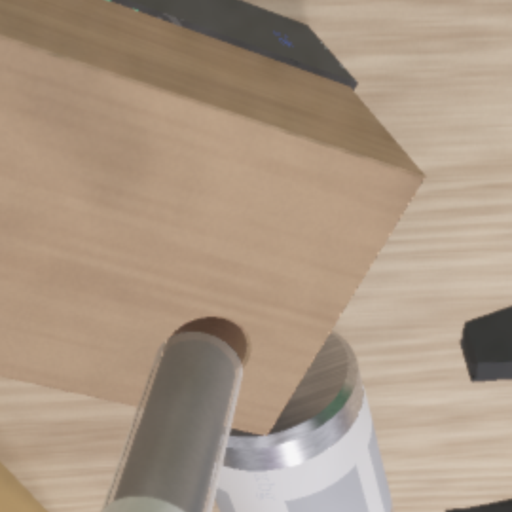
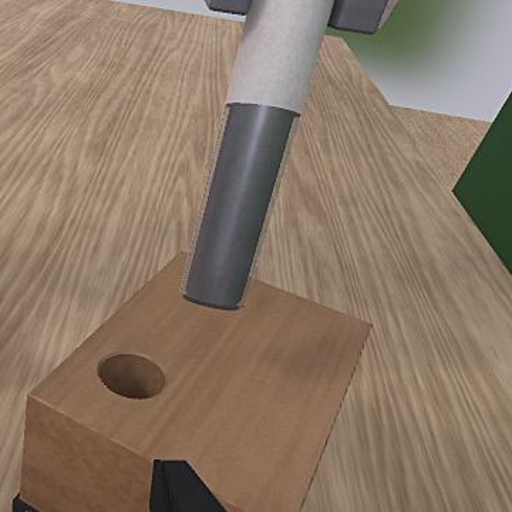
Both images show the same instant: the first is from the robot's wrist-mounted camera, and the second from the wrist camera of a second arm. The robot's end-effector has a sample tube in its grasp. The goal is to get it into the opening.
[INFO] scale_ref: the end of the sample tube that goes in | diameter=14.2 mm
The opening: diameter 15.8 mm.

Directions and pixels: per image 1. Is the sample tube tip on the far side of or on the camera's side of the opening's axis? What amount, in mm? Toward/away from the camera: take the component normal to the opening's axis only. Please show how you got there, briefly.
Image 1: tip at (199, 364), opening at (205, 354)
Image 2: tip at (210, 302), opening at (132, 373)
Let g be the gap along the axis, d the offset away from image 1's camera, and s the offset to the right in image 1
s ≈ -1.7 mm
In image 1 it looks 1.2 mm out along the axis: 0.63 g + 0.77 d + 0.01 s = 1.2
In image 2 it looks 19.0 mm out along the axis: 0.76 g - 0.24 d - 0.6 s = 19.0
Solving: g = 19.2 mm, d = -14.1 mm
Answer: 14.1 mm to the camera's side

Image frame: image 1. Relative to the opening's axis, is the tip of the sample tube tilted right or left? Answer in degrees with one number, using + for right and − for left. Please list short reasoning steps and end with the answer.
Tip at (199, 364)
30 mm back along its center line: (161, 495)
If it were straight, that would be at (244, 498)
The difference has a component of 77.3 px left
At about 7.34 px/mm, that's 77.3 / 7.34 = 10.5 mm
Its rear end leans asin(10.5 / 30) = 20° that way, so its tip points right
Answer: +20

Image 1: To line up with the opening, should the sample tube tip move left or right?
Right
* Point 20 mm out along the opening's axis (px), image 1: (230, 425)
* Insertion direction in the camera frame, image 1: [-0.12, -0.59, 0.80]
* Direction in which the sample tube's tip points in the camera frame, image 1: [0.25, -0.58, 0.78]
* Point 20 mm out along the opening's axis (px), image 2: (150, 303)
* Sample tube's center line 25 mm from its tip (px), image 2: (243, 180)
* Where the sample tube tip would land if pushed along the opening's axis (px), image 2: (188, 368)
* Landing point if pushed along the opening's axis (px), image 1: (176, 297)
